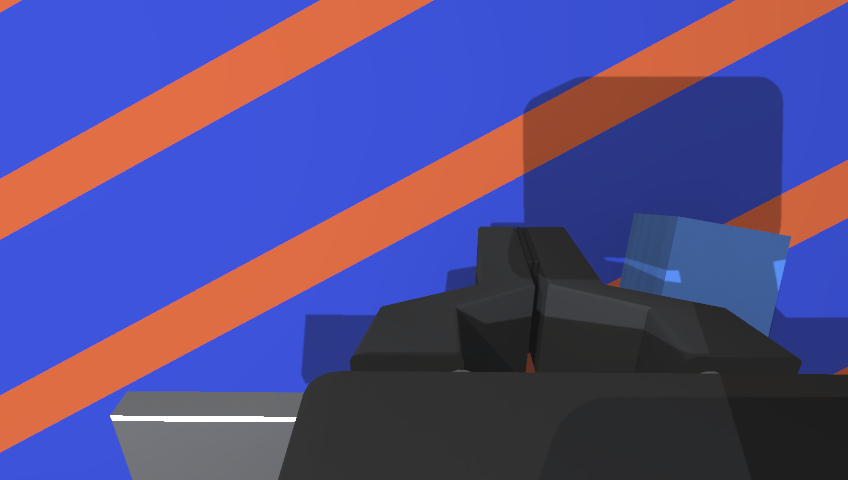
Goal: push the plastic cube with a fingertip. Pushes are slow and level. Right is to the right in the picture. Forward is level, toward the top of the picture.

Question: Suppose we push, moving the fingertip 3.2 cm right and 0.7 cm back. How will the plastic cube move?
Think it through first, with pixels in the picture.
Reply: The push goes from (517, 271) to (648, 299).
In the picture, it goes mostly right.
The center of mass is at (694, 274).
The push's line passes below the center of mass.
Pushing right, below the center of mass, turns it counterclockwise.
Answer: It slides, and turns counterclockwise by about 20° (seen from above).

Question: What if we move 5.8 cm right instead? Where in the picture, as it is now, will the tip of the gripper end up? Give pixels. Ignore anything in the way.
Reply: (758, 271)

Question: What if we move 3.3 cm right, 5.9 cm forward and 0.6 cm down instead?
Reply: (651, 30)

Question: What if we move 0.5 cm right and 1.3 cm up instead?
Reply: (551, 279)

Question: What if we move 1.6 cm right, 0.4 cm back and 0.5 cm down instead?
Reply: (578, 283)

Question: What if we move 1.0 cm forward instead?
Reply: (518, 228)
